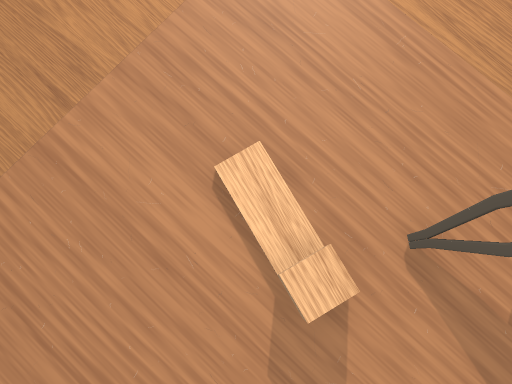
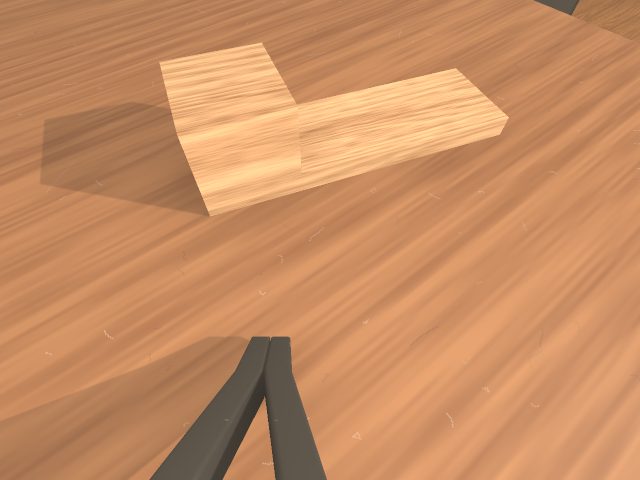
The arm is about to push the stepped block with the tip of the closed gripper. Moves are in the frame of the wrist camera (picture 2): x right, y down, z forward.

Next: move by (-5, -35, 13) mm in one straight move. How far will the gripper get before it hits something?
All the way

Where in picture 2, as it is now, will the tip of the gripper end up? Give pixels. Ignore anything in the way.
(262, 254)

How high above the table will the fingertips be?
15 mm

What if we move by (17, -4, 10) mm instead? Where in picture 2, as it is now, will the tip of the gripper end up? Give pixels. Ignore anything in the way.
(318, 332)
